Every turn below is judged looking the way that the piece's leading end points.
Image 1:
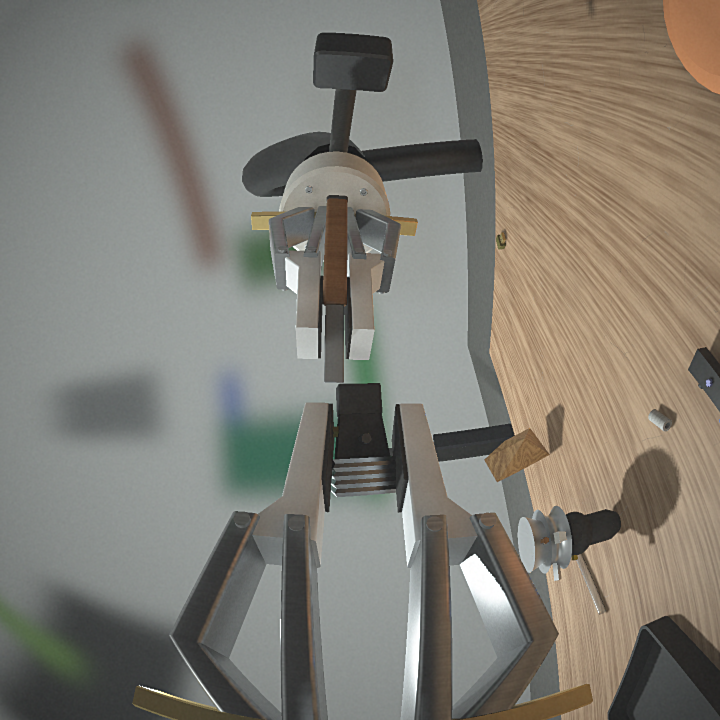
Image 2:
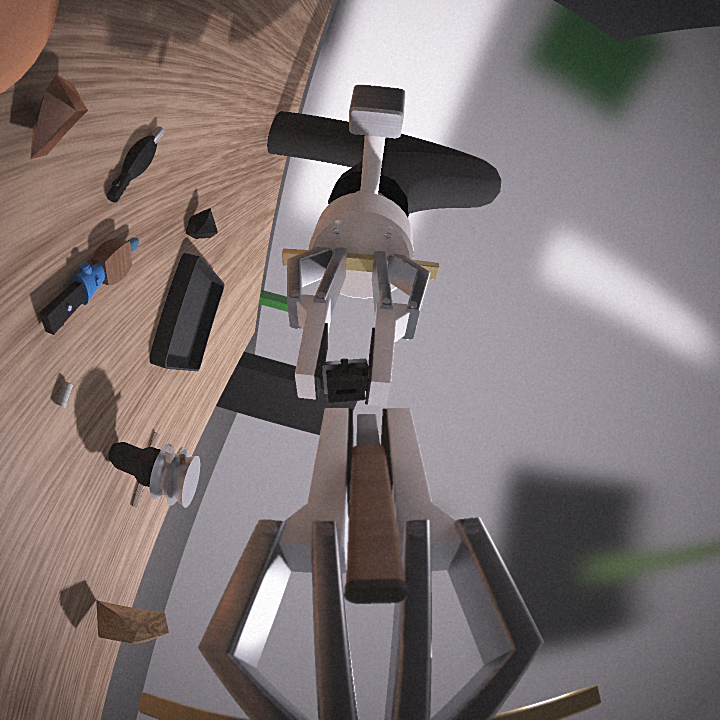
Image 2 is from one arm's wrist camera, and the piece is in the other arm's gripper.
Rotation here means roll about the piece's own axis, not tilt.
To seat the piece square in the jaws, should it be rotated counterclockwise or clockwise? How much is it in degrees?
10° counterclockwise
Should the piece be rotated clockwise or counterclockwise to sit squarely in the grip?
Counterclockwise
